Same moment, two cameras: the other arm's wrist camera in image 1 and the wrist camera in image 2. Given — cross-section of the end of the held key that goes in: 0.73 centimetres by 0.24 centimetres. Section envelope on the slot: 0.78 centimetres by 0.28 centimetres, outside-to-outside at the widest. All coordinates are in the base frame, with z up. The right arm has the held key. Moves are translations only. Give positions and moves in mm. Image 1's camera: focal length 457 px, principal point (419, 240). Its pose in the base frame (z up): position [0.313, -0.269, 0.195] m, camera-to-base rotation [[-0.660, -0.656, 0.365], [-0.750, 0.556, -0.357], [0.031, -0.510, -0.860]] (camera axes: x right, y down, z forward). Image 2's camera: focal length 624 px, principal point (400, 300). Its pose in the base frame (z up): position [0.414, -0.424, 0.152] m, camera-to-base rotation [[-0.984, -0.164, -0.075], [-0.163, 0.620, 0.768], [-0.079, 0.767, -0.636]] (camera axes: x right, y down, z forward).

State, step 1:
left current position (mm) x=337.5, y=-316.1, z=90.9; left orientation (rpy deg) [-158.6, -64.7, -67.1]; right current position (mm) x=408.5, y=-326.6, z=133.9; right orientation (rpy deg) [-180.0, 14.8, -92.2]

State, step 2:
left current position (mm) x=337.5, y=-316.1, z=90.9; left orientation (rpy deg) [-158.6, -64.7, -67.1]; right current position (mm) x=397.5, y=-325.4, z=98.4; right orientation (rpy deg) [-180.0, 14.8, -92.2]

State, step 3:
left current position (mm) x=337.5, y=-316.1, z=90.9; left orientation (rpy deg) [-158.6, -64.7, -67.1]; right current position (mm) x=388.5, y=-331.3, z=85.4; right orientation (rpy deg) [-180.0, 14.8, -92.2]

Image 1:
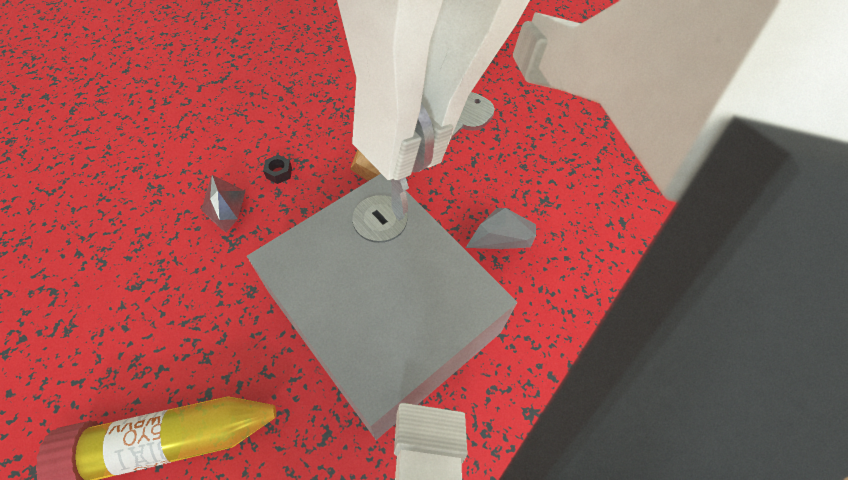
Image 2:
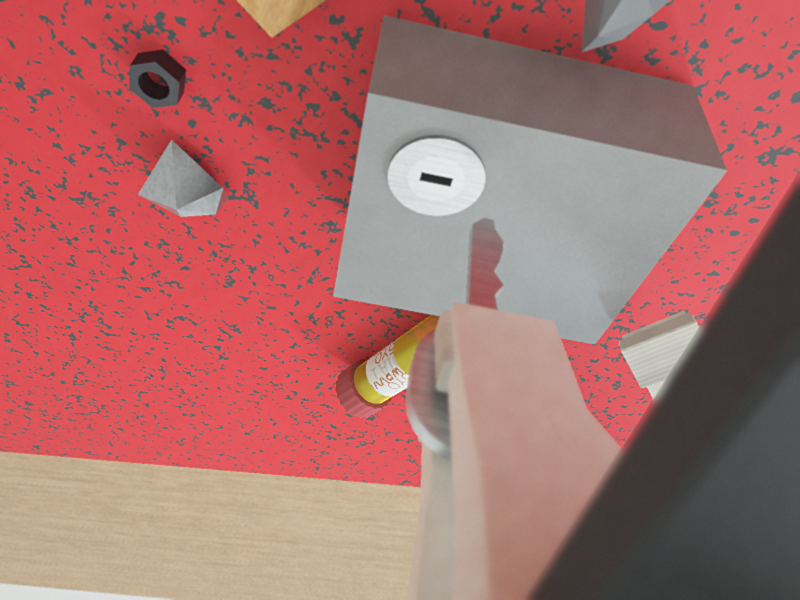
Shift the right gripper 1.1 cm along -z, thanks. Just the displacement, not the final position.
x=0.0, y=0.0, z=-11.0
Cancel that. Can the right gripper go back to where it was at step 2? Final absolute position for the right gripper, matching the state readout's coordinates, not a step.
x=397.5, y=-325.4, z=98.4
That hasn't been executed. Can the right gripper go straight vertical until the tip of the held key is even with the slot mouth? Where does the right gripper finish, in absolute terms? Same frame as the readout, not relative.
x=388.5, y=-331.3, z=72.6
